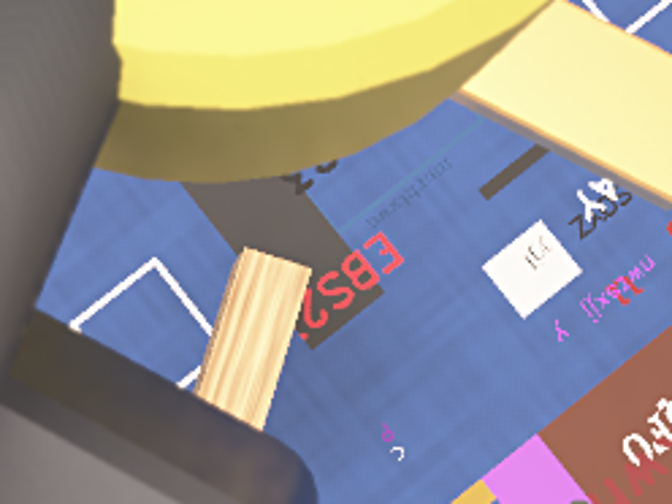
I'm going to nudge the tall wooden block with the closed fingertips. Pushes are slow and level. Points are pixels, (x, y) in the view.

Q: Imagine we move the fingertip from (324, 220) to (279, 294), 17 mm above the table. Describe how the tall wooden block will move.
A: It slides along with almost no turn.
